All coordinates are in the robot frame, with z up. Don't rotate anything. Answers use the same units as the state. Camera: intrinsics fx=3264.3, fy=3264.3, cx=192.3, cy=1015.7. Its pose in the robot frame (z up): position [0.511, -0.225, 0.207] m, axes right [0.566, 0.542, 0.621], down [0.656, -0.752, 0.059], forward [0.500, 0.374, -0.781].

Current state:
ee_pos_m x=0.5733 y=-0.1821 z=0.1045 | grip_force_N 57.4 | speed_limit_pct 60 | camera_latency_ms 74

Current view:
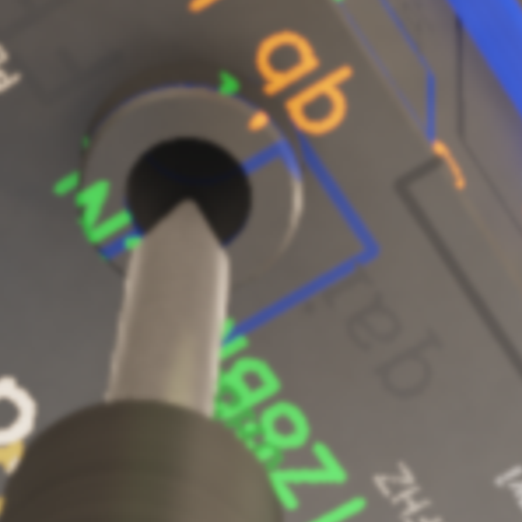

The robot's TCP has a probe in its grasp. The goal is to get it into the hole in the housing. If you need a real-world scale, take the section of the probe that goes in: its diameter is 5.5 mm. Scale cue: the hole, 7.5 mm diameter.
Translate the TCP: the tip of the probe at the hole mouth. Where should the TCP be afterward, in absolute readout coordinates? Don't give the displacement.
x=0.5734 y=-0.1809 z=0.1034
